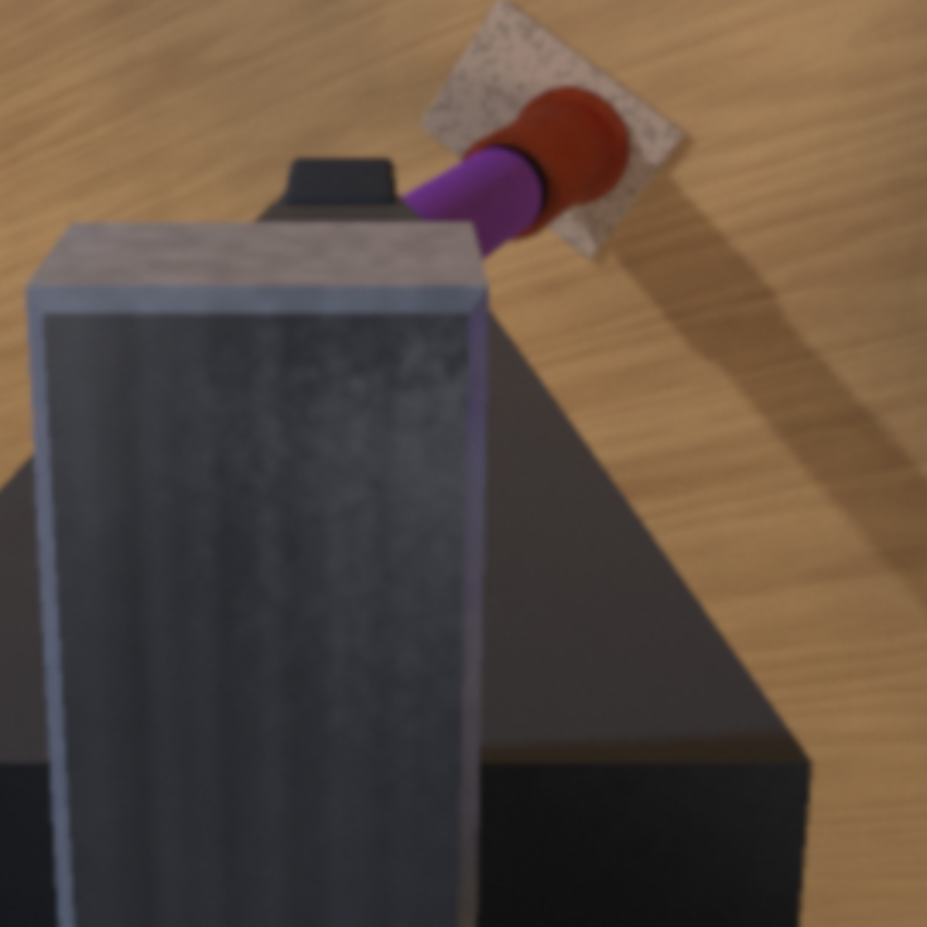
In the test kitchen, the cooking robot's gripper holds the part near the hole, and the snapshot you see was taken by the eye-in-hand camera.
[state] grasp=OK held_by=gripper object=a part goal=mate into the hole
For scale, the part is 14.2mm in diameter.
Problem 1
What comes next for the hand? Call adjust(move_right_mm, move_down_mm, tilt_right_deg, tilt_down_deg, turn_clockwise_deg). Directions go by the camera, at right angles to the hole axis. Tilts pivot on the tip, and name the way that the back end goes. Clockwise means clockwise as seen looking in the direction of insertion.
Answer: adjust(0.0, 0.0, 0, 0, 0)
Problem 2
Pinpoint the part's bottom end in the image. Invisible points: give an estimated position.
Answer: (498, 192)
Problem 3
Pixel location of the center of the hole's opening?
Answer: (506, 187)
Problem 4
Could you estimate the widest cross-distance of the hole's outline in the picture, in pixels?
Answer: 90 px
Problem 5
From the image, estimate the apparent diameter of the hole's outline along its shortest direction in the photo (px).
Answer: 80 px
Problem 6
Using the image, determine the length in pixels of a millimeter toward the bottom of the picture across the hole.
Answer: 6.0
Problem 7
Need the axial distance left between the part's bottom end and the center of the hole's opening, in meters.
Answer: 0.0036 m
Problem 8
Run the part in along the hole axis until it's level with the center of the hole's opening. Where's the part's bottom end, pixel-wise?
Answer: (506, 187)
